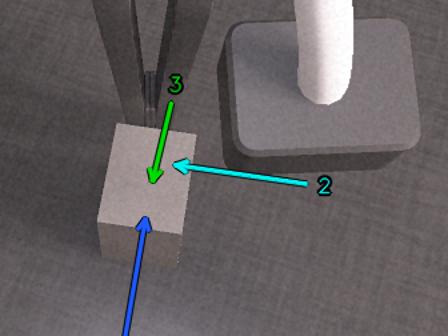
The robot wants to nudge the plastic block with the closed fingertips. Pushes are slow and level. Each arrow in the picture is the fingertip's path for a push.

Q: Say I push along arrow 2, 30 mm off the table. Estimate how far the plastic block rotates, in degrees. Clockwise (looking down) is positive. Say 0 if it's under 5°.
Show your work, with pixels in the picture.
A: The push goes from (305, 183) to (176, 165).
In the picture, it goes mostly left.
The center of mass is at (147, 197). Projected to the push's height, it's at (147, 185).
The push's line passes above the center of mass.
Pushing left, above the center of mass, turns it counterclockwise.
Answer: -15
